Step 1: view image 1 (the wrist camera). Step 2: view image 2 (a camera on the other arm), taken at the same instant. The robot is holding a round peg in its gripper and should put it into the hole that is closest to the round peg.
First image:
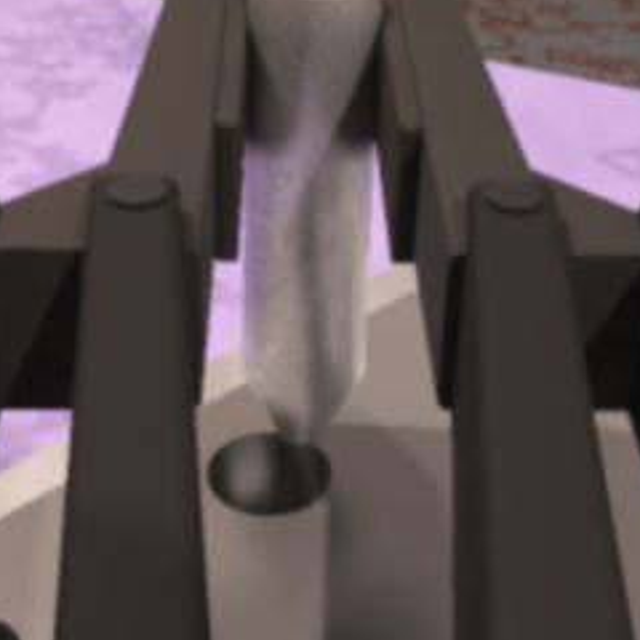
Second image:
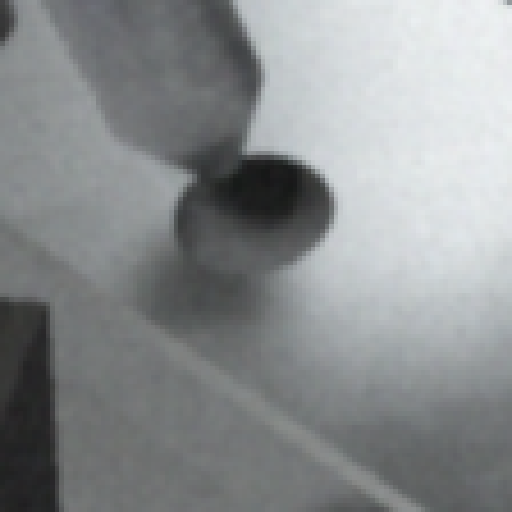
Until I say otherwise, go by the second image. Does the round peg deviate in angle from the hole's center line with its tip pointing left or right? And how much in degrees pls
right, 10°

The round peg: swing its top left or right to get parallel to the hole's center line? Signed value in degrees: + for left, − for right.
-10

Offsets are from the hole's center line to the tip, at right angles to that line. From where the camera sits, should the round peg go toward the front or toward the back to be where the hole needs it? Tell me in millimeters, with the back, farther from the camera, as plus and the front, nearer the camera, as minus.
-3.9 mm
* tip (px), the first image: (300, 433)
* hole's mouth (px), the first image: (269, 472)
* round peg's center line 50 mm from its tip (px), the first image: (314, 17)
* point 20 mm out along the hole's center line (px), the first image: (272, 330)
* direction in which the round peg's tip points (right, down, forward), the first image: [-0.04, 0.96, 0.28]
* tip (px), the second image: (216, 159)
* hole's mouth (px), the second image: (254, 212)
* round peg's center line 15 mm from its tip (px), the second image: (158, 39)
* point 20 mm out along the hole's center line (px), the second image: (217, 49)
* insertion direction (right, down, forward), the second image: [0.04, 0.58, 0.81]
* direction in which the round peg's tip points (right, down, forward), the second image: [0.20, 0.56, 0.81]
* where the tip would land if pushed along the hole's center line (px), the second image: (223, 187)
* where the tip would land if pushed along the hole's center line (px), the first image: (300, 457)

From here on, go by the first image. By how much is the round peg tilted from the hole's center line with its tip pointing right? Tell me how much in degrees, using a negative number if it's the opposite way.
0
